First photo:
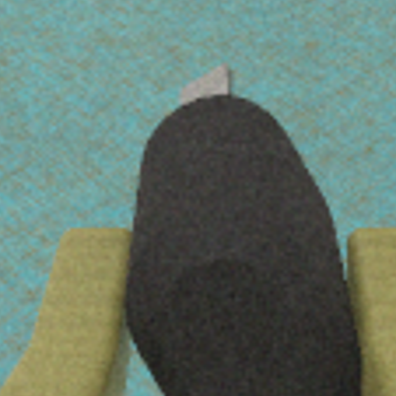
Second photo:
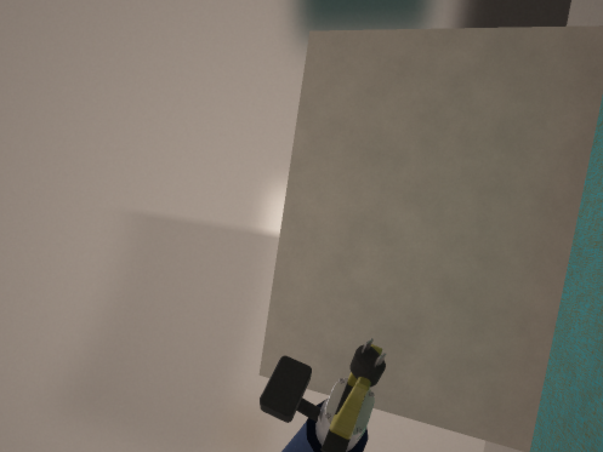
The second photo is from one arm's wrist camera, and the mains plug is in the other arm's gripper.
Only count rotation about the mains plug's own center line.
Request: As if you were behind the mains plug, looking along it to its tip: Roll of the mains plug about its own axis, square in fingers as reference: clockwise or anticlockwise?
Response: Anticlockwise
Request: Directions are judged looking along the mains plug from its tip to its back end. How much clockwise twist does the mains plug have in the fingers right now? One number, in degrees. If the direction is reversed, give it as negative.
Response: 30.2
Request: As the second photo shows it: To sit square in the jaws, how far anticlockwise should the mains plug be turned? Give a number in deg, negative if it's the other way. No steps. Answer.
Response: 30.2
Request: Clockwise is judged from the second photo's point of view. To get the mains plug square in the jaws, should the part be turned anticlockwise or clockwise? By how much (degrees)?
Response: Anticlockwise, 30.2 deg
